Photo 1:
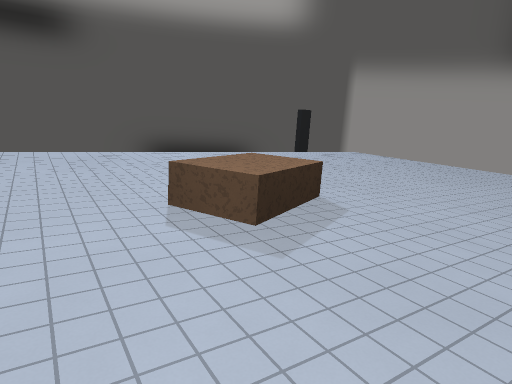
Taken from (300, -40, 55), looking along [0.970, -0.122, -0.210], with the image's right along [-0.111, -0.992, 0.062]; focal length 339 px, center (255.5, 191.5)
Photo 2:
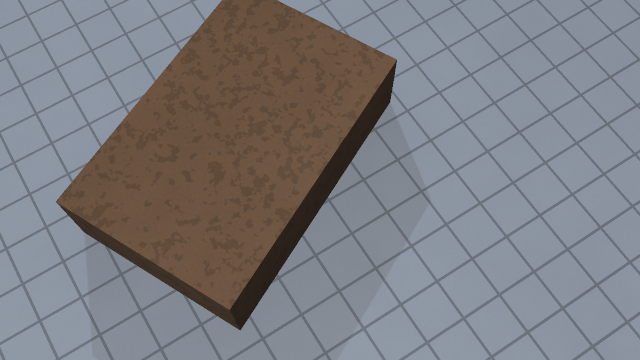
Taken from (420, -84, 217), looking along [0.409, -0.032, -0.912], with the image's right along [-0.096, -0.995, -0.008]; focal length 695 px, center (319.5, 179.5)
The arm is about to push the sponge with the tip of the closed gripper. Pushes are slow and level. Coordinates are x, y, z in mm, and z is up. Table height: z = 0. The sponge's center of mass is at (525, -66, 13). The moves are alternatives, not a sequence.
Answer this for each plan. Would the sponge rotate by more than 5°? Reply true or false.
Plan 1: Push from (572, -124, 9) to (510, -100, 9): true
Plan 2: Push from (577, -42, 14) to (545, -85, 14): true
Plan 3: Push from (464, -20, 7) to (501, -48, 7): false
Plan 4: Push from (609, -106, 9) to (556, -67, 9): true
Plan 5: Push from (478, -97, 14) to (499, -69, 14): true
